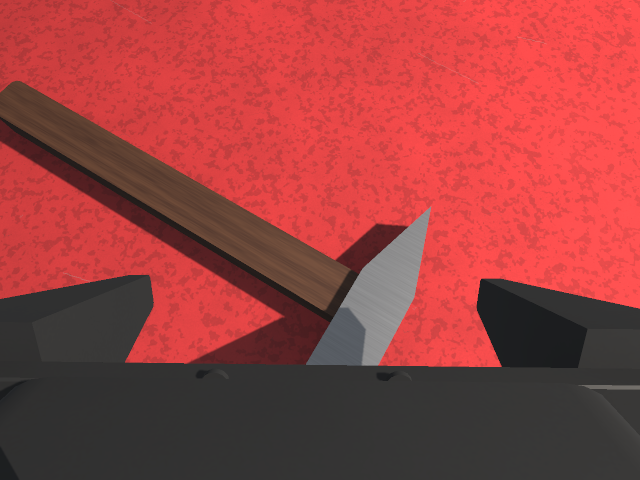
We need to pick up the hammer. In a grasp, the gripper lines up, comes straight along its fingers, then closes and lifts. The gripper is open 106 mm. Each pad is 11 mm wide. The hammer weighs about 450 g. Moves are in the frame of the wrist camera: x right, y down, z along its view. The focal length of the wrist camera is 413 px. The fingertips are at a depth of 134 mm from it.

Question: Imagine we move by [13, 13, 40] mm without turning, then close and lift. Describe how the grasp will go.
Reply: It slips out as the fingers close.

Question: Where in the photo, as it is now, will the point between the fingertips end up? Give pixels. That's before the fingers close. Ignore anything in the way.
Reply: [346, 311]

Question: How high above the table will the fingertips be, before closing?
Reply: 28 mm

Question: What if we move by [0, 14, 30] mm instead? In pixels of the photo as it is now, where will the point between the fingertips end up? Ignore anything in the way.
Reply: [315, 316]

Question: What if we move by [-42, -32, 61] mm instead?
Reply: [226, 208]

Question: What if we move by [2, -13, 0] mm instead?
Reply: [320, 252]
